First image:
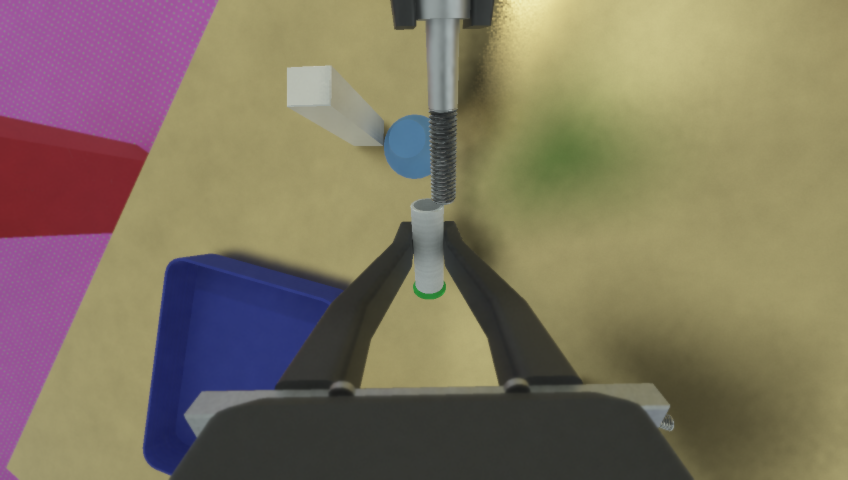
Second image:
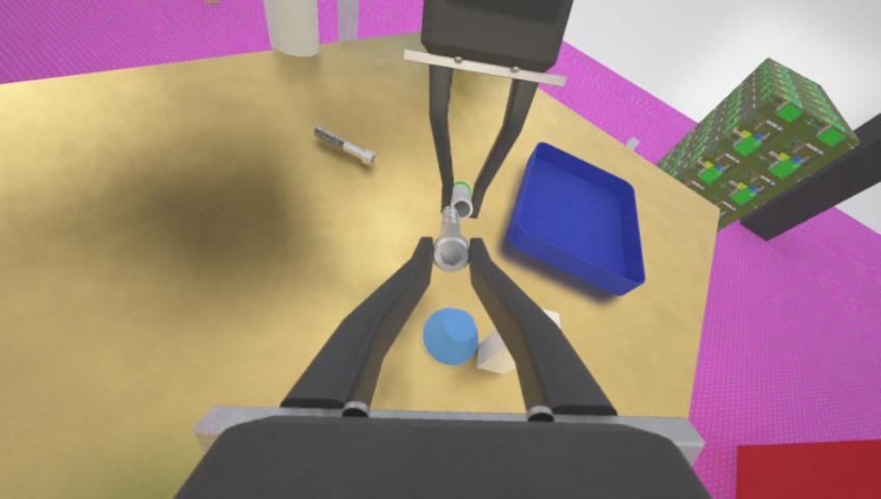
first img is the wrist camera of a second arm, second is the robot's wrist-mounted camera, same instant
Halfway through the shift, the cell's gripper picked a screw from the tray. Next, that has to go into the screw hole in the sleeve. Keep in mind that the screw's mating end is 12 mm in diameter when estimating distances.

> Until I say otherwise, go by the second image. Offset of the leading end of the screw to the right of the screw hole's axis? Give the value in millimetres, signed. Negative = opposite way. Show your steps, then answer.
Tip at (450, 213), screw hole at (461, 209)
Gap along the axis ≈ 0.6 mm
Pushed straight in, it lands at (450, 213)
Its miss has a component of 11.8 px to the left
Scale that way ≈ 1.38 px/mm
Offset = 11.8 / 1.38 = 8.6 mm
So: -8.6
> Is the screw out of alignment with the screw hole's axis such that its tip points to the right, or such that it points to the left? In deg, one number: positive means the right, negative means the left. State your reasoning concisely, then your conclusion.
Tip at (450, 213)
50 mm back along its center line: (450, 236)
If it were straight, that would be at (448, 240)
The difference has a component of 1.9 px to the right
At about 1.76 px/mm, that's 1.9 / 1.76 = 1.1 mm
Its rear end leans asin(1.1 / 50) = 1° that way, so its tip points to the left
So: -1
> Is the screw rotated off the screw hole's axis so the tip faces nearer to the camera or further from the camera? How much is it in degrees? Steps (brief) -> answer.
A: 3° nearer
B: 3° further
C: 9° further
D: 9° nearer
If it were straight, the screw would be seen about 18° from end-on
It's seen about 15° from end-on
Its rear end leans 18 - 15 = 3° nearer to the camera, so its tip points further from the camera
So: B
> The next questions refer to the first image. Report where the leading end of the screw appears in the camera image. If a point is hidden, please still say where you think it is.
(443, 199)
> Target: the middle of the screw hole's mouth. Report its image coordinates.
(427, 204)
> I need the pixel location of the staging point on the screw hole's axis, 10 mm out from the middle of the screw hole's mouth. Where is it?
(426, 184)
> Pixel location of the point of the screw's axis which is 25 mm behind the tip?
(443, 147)
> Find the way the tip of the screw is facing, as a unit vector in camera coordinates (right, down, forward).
[0.03, 0.81, 0.58]
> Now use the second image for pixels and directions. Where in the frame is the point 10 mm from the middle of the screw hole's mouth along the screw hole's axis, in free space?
(462, 213)
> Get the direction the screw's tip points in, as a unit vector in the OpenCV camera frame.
[-0.01, -0.37, 0.93]
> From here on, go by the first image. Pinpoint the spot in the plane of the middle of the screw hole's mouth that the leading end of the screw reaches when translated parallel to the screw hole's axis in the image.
(443, 200)
